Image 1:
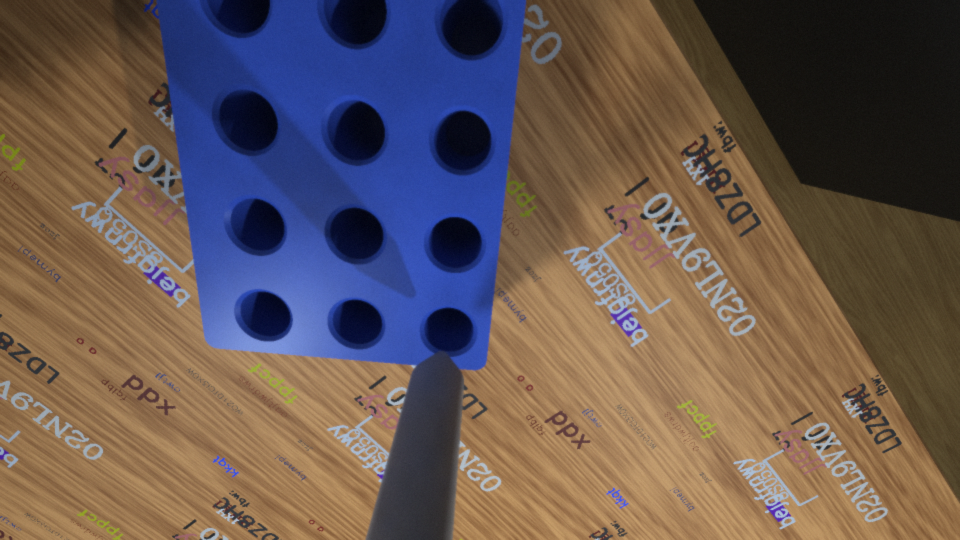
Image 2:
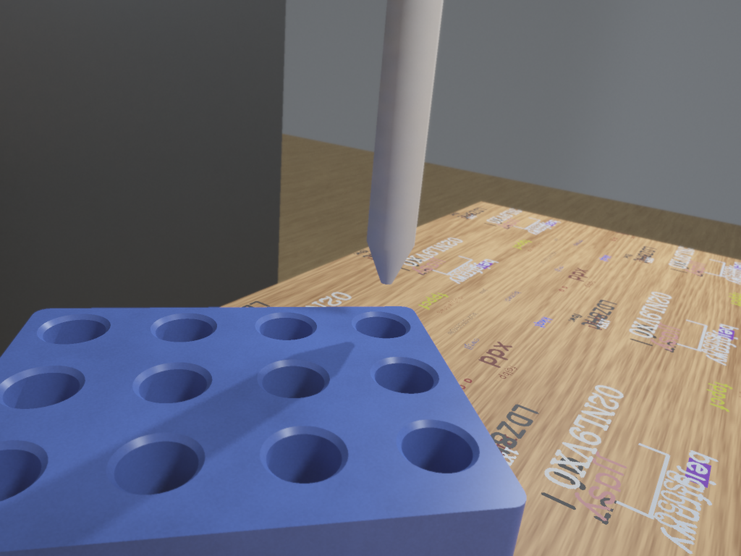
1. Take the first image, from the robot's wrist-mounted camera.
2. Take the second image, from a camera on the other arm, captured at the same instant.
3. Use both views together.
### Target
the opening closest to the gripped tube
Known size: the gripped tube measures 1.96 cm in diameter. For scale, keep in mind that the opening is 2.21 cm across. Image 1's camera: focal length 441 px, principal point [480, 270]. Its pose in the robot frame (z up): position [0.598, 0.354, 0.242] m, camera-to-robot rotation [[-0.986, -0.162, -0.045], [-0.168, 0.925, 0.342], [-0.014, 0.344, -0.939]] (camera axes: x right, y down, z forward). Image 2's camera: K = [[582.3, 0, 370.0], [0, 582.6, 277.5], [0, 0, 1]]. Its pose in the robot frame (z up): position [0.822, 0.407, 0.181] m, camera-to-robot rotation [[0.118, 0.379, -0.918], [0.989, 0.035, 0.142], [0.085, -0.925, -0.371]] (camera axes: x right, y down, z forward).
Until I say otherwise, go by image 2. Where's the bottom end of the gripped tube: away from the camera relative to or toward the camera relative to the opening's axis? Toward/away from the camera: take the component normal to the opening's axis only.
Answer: Toward

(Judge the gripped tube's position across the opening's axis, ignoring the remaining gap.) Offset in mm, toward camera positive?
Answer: 1 mm
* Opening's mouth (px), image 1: [448, 332]
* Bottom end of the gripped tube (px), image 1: [441, 356]
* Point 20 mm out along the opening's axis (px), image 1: [444, 355]
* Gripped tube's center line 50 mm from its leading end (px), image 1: [426, 446]
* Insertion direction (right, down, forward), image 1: [0.01, -0.34, 0.94]
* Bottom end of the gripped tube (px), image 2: [386, 282]
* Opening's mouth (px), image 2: [381, 324]
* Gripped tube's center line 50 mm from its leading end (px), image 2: [398, 162]
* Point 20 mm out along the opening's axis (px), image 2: [385, 281]
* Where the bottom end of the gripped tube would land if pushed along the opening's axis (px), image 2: [382, 325]
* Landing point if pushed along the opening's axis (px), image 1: [446, 332]
